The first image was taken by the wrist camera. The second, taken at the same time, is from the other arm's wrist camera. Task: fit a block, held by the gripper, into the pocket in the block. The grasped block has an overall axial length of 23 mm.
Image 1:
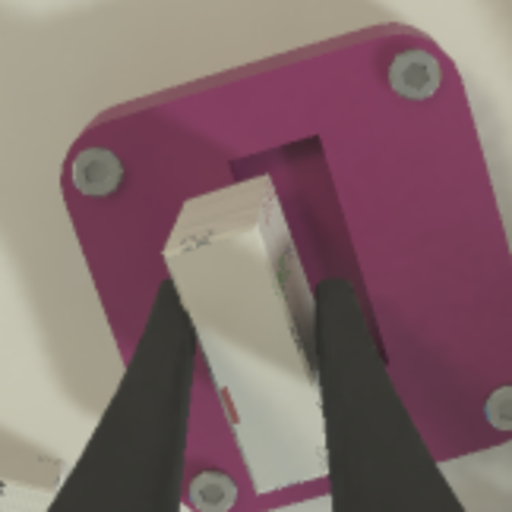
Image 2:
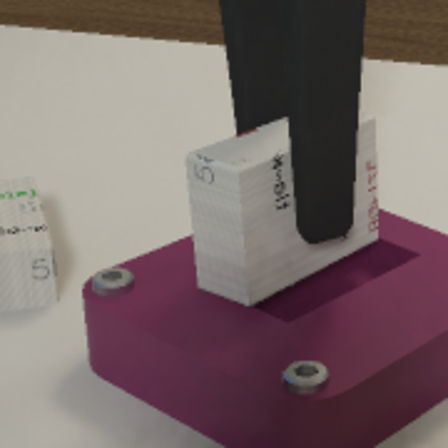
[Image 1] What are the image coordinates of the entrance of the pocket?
(310, 265)

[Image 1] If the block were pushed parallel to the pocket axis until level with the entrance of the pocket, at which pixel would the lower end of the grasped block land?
(268, 297)

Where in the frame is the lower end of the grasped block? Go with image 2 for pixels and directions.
(293, 264)

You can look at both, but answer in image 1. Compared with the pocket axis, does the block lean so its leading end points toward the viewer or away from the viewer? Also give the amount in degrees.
1° toward

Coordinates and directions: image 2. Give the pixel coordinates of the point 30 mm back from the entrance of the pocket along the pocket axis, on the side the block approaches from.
(333, 99)

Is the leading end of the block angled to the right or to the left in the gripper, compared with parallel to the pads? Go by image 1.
right

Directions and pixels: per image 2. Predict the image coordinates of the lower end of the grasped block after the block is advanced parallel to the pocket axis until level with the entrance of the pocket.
(293, 267)

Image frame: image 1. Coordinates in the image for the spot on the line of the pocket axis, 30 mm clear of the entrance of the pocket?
(318, 345)

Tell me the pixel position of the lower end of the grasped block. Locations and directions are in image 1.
(268, 298)

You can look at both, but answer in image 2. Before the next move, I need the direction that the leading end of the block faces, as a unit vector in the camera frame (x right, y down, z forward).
[-0.03, 0.90, 0.44]

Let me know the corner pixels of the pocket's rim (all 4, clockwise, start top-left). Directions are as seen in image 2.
(233, 297), (369, 233), (421, 254), (288, 323)

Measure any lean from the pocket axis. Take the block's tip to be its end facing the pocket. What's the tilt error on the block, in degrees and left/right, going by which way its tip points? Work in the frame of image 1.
3° right

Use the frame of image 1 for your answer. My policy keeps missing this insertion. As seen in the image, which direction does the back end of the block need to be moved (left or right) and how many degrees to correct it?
Right, 3 degrees

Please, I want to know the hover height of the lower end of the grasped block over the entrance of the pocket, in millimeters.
0.6

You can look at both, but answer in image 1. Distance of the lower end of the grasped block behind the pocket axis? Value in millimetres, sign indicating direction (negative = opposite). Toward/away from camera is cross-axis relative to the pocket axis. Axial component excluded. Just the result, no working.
4.0

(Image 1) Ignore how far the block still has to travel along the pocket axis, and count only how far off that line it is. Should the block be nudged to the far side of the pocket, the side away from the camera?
No

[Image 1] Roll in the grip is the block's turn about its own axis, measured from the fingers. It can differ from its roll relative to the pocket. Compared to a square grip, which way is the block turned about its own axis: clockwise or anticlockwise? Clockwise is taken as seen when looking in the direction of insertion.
anticlockwise

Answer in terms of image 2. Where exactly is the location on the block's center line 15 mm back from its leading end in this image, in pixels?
(287, 178)

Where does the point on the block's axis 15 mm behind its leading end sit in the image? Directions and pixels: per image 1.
(260, 341)

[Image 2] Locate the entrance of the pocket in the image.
(331, 275)

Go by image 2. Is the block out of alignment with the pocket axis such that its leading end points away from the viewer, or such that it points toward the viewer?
toward

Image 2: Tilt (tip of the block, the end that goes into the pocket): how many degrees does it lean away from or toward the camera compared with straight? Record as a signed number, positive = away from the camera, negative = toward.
-2°

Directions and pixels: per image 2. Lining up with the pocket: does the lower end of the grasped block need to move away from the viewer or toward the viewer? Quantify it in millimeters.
2.6 mm toward
